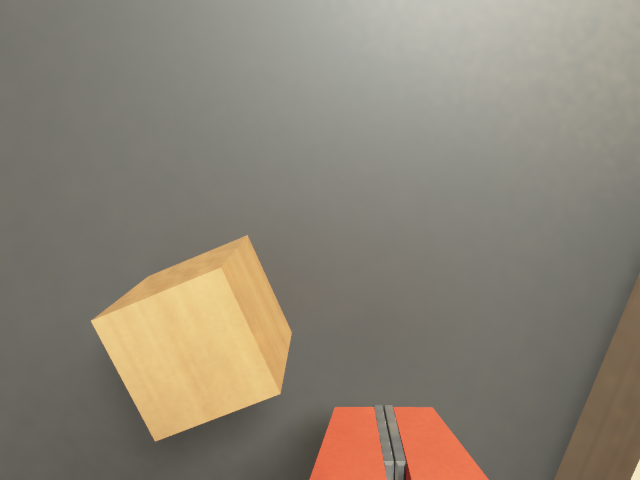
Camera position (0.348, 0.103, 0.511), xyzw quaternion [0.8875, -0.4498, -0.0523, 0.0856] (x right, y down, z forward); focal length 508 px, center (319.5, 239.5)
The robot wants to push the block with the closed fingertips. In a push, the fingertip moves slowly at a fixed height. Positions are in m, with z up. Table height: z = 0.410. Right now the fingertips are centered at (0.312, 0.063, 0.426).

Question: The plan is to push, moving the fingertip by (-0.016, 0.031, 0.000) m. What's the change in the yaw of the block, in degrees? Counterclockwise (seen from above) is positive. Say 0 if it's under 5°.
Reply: -23

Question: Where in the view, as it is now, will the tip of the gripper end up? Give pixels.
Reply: (197, 399)

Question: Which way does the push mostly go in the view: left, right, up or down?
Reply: left

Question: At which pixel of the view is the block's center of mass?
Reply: (206, 327)
